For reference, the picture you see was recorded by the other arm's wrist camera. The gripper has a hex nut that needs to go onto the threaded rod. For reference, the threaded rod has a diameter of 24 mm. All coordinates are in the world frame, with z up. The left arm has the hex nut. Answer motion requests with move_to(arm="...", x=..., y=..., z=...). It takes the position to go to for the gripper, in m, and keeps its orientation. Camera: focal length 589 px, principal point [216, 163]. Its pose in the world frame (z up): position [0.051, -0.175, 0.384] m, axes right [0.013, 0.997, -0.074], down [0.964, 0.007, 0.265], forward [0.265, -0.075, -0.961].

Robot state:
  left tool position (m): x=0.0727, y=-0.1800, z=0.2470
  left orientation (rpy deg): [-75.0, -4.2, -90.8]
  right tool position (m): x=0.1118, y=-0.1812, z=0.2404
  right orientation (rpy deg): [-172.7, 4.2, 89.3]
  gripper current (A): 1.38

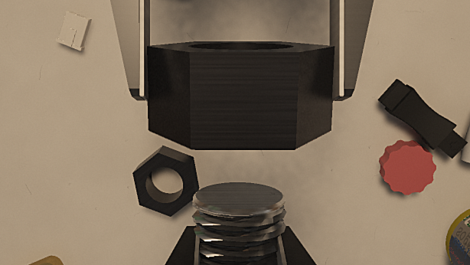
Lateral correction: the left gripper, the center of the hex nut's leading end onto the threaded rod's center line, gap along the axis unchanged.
move_to(arm="left", x=0.0727, y=-0.1800, z=0.2470)
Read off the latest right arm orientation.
[-172.7, 4.2, 89.3]
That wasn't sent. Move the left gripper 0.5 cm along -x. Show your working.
Now at x=0.0727, y=-0.1800, z=0.2470
Move by x=-0.0050, y=0.0000, z=0.0000
x: 0.0727 - 0.0050 = 0.0677
y: -0.1800 + 0.0000 = -0.1800
z: 0.2470 + 0.0000 = 0.2470
Answer: move_to(arm="left", x=0.0677, y=-0.1800, z=0.2470)
